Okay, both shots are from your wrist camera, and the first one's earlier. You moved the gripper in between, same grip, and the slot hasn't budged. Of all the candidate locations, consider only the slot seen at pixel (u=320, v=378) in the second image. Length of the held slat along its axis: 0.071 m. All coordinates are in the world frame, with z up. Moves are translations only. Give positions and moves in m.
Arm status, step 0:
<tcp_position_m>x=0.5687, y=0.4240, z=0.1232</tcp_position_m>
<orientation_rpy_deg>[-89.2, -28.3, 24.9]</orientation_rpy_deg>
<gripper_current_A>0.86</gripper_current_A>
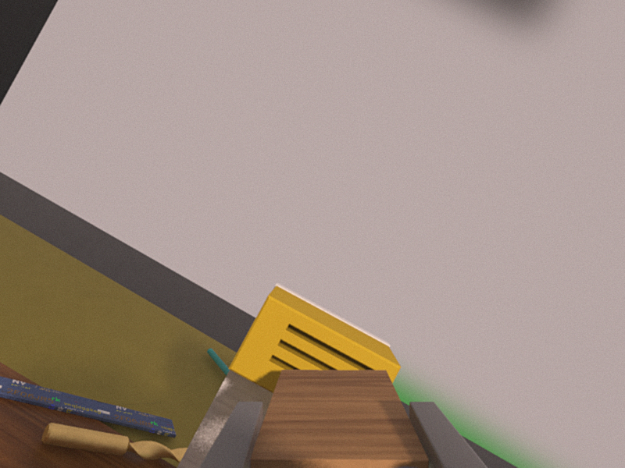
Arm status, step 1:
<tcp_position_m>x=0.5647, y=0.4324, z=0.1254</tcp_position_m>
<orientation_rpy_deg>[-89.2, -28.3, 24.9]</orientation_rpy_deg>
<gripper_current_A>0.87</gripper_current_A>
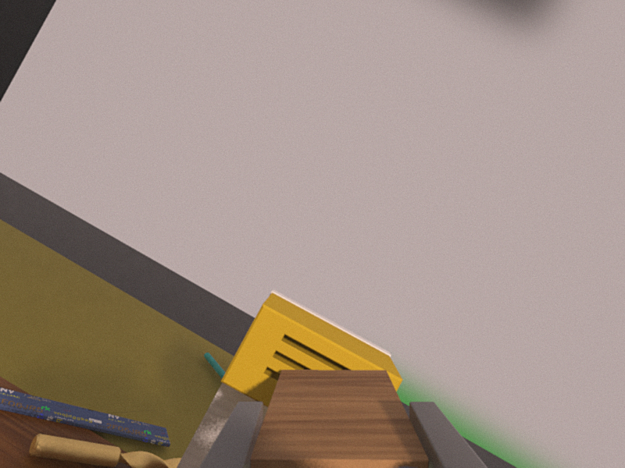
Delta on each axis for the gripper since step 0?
x=-0.0040, y=0.0084, z=0.0022

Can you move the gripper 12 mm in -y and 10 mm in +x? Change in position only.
x=0.0100, y=-0.0120, z=0.0000
